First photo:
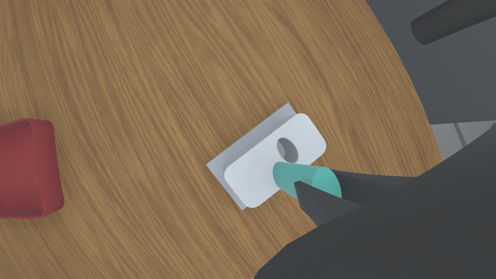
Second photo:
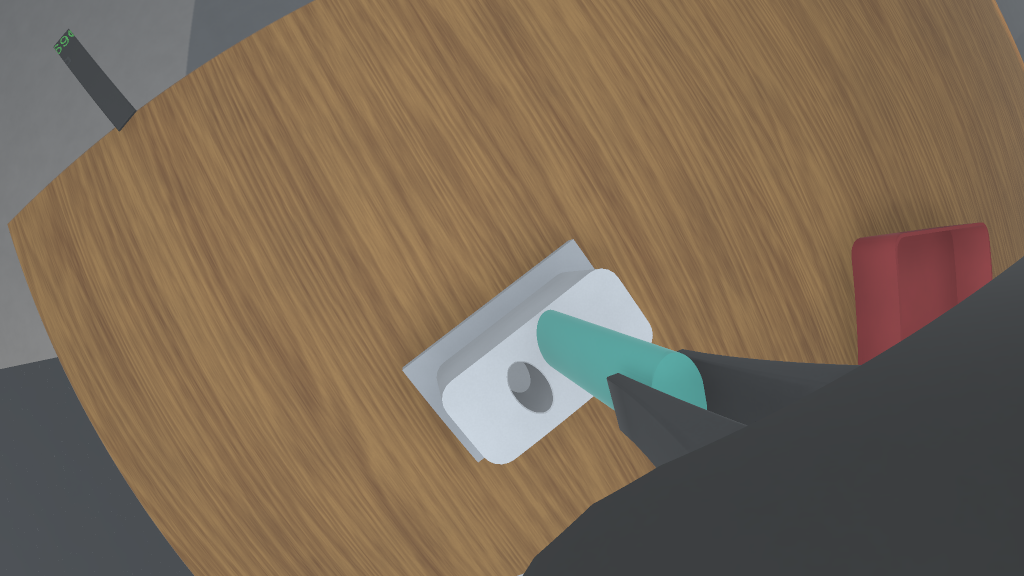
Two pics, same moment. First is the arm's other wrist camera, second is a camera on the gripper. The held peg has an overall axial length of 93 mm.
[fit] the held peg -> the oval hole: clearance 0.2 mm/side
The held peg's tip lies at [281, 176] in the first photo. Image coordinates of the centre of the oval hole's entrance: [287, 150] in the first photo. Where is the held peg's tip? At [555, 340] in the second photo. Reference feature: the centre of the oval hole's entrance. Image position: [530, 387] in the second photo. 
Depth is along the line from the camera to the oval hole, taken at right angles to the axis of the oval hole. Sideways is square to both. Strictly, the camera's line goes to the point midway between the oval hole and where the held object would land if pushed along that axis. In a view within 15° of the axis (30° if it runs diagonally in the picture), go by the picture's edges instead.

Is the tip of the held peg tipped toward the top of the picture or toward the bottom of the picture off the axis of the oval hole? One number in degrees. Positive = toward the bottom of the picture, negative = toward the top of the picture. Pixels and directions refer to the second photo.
-2

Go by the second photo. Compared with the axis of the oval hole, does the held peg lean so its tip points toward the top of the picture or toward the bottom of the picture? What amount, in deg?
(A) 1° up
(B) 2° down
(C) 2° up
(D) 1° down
C

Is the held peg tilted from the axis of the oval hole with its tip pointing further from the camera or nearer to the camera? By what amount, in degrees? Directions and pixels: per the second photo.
Nearer, 4°

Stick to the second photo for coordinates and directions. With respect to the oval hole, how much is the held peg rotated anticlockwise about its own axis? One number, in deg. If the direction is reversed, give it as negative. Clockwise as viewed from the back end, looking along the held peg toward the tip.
-21

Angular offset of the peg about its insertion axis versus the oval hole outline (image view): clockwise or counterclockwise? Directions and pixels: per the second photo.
clockwise
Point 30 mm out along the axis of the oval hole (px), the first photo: [299, 152]
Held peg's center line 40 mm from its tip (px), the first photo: [295, 181]
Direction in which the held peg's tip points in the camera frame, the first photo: [-0.09, 0.06, 0.99]
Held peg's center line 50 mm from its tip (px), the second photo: [605, 366]
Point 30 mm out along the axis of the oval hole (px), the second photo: [549, 404]
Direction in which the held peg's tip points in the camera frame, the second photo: [-0.22, -0.06, 0.97]
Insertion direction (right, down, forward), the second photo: [-0.19, 0.00, 0.98]
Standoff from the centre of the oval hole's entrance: 9.1 mm
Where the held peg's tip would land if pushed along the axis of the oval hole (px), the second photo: [549, 337]
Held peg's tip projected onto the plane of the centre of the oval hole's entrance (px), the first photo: [279, 174]

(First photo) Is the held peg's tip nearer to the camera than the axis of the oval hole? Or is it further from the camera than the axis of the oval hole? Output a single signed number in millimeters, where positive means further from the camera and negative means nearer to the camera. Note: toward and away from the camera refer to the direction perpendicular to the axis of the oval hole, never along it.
-0.7

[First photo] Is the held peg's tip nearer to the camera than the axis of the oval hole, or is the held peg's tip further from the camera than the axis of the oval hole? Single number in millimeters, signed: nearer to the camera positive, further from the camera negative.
0.7

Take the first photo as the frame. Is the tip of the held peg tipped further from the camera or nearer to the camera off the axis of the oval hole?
Further

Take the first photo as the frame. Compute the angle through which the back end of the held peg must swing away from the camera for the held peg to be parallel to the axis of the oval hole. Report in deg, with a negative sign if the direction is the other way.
3
